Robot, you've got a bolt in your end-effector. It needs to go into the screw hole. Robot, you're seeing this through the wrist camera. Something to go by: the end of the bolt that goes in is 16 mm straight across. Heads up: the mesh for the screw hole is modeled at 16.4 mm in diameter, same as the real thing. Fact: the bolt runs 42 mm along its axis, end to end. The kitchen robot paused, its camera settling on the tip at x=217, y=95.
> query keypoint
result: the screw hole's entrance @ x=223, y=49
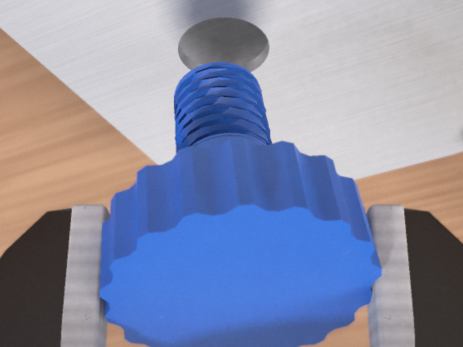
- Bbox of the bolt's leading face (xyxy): [176, 62, 258, 126]

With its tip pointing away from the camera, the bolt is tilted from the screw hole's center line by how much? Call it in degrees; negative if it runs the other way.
12.5

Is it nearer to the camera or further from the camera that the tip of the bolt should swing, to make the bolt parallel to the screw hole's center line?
Nearer
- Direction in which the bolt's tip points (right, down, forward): [-0.10, -0.76, 0.64]
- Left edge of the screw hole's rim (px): x=178, y=51
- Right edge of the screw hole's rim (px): x=269, y=48
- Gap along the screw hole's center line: 8.2 mm
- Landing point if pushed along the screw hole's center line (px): x=216, y=59

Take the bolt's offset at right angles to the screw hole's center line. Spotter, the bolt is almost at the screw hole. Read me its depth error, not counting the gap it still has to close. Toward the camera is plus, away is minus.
-2.5 mm

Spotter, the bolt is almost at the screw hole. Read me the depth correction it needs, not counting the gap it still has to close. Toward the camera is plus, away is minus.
+2.5 mm

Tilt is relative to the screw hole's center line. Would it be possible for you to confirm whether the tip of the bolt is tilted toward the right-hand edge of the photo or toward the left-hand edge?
It is tilted toward the left-hand edge.

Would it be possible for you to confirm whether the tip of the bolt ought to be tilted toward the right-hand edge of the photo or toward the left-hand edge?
It ought to be tilted toward the right-hand edge.
